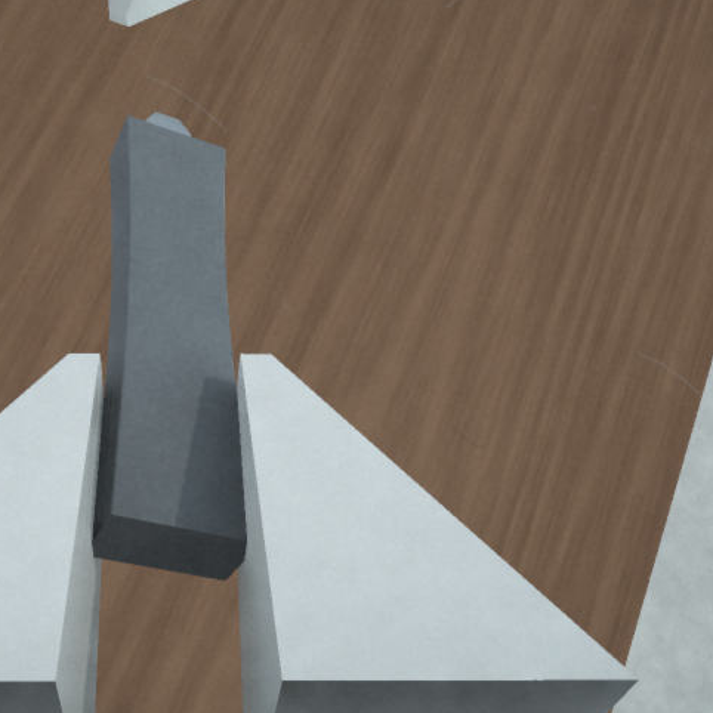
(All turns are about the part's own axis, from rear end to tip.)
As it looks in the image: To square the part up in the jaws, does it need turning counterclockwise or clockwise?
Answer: Counterclockwise

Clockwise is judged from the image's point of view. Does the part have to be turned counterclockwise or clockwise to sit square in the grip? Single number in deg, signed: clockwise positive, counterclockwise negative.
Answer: -21

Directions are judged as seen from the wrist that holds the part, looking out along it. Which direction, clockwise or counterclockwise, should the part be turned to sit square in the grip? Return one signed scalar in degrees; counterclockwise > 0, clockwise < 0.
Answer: +21
